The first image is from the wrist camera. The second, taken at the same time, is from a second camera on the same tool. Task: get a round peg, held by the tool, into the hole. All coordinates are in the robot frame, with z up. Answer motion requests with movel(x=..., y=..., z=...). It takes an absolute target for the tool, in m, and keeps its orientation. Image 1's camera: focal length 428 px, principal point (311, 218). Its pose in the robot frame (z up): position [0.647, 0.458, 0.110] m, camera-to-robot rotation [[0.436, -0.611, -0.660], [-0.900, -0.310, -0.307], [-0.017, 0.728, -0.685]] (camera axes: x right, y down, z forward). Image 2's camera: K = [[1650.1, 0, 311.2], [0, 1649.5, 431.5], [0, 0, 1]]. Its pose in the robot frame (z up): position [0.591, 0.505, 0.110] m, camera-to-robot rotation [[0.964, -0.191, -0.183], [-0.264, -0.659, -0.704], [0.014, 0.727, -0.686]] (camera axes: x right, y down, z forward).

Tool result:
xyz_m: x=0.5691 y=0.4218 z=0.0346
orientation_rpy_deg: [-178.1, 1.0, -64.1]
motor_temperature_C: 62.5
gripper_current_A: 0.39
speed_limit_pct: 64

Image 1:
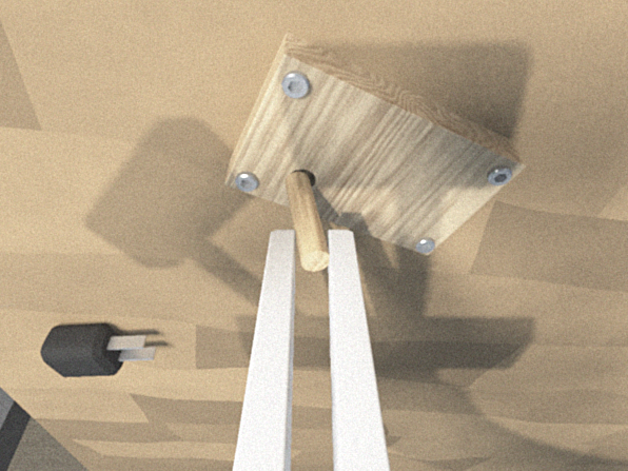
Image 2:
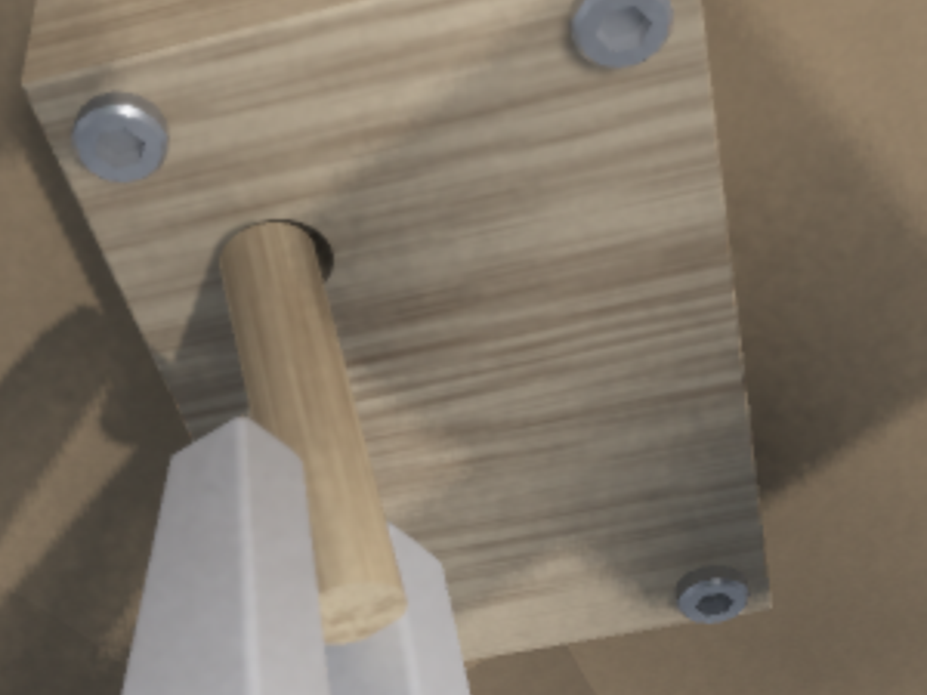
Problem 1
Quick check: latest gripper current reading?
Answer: 0.39 A

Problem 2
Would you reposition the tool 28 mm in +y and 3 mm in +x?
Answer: movel(x=0.5721, y=0.4498, z=0.0346)
